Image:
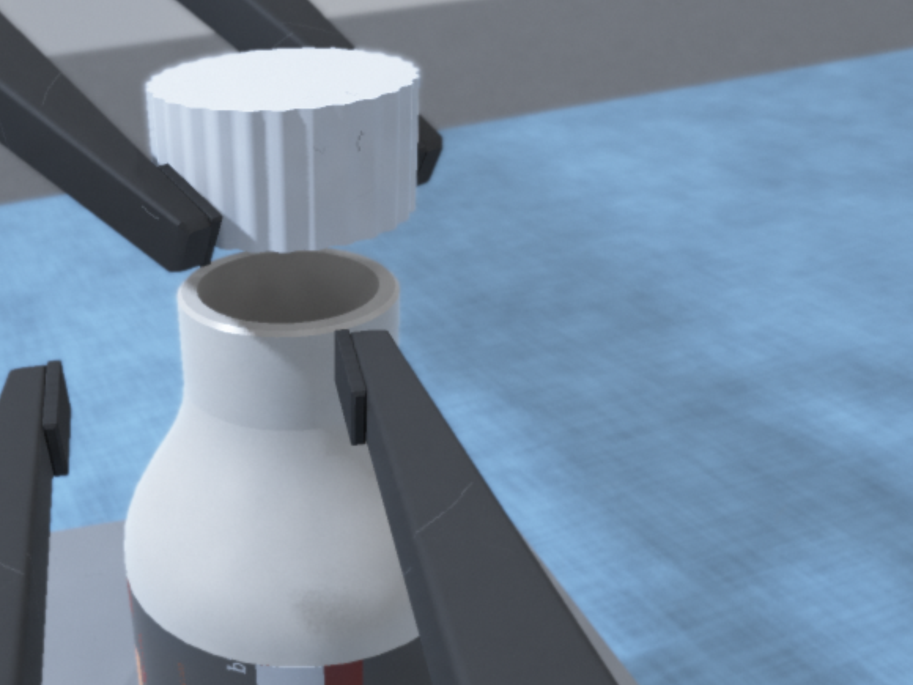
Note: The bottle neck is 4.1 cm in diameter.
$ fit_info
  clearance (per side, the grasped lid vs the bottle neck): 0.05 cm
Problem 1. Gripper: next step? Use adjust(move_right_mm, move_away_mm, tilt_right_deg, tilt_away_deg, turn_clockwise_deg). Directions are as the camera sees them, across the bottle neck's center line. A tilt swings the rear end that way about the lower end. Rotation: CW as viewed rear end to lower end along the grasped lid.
adjust(0.0, 0.0, 0, 0, 0)

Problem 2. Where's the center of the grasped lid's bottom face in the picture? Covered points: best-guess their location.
[284, 205]

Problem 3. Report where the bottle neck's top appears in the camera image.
[287, 284]

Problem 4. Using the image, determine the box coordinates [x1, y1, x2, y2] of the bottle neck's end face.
[181, 245, 395, 330]

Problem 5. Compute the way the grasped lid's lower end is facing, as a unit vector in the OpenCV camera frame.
[0.07, 0.88, 0.46]

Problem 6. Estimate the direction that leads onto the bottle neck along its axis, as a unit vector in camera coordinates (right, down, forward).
[0.07, 0.88, 0.46]

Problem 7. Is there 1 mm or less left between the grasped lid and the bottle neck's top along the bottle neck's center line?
no

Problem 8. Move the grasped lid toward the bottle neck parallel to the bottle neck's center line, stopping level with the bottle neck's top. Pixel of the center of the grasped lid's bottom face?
[287, 284]

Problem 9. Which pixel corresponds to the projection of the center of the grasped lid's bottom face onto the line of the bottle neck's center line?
[284, 205]
